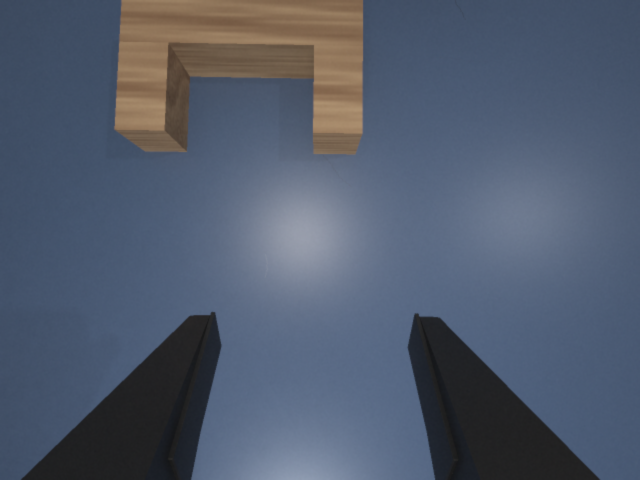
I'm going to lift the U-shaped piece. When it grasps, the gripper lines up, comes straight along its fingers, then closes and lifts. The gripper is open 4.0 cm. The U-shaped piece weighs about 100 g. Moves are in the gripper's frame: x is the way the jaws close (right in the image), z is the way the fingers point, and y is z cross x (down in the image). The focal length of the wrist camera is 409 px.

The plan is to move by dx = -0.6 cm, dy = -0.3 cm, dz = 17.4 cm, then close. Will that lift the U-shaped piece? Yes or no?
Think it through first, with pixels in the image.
Open fingertips: (270, 86) and (343, 87)
Their height above the table: 0.9 cm
Way in: a finger hits the U-shaped piece at (347, 119).
Answer: No

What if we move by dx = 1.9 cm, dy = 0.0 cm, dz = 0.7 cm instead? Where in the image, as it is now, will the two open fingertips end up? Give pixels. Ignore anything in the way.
(309, 305) and (488, 307)

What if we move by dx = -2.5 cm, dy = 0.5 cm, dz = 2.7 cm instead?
(147, 265) and (296, 266)

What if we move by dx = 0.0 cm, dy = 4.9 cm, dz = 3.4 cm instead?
(256, 351) and (372, 351)
